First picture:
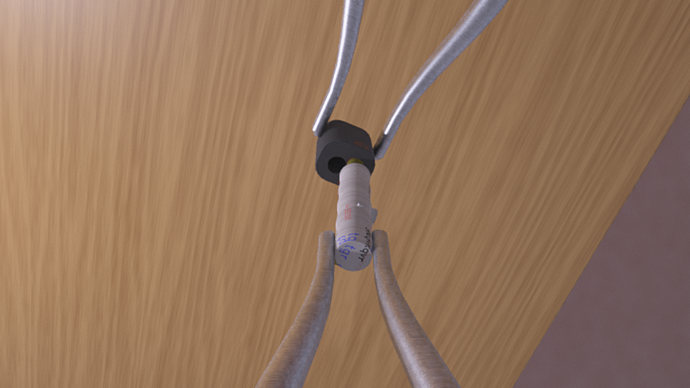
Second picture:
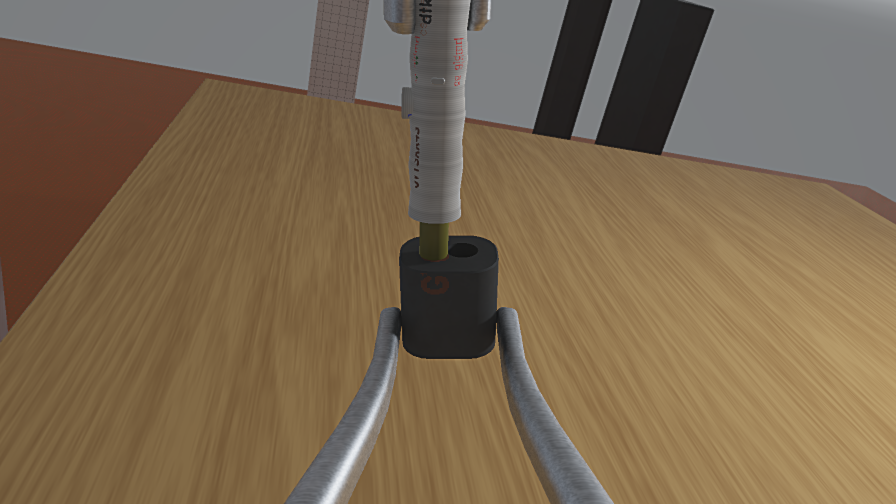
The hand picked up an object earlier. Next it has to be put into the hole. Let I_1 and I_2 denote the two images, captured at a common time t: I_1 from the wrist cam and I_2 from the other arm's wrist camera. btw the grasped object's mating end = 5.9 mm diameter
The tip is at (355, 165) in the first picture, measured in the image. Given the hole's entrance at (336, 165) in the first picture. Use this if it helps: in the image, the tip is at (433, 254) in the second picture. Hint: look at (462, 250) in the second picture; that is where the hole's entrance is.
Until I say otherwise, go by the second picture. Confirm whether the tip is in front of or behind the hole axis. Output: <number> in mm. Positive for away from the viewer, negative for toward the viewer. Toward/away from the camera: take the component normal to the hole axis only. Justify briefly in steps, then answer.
The second picture: tip at (433, 254), hole at (462, 250)
The first picture: tip at (355, 165), hole at (336, 165)
Let g be the gap along the axis, d the offset away from the second picture's camera, and s the offset to the right in the second picture
s ≈ -6.0 mm
In the second picture it looks -1.0 mm out along the axis: 0.89 g + 0.46 d + 0.01 s = -1.0
In the first picture it looks 0.3 mm out along the axis: 0.41 g + 0.83 d - 0.38 s = 0.3
Solving: g = 0.2 mm, d = -2.5 mm
So: -2.5

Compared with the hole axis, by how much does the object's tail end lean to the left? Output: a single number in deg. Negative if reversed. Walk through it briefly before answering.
Tip at (433, 254)
30 mm back along its center line: (437, 108)
If it were straight, that would be at (431, 109)
The difference has a component of 5.5 px to the right
At about 5.42 px/mm, that's 5.5 / 5.42 = 1.0 mm
Its tail end leans asin(1.0 / 30) = 2° that way, so its tip points to the left
So: -2

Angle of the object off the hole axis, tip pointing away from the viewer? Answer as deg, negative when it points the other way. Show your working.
If it were straight, the object would be seen about 62° from end-on
It's seen about 65° from end-on
Its tail end leans 65 - 62 = 3° away from the viewer, so its tip points toward the viewer
So: -3
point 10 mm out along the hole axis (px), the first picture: (337, 177)
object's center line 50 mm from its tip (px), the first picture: (353, 247)
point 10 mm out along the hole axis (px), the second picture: (462, 206)
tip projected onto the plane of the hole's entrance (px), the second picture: (433, 255)
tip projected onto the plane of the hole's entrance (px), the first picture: (355, 165)
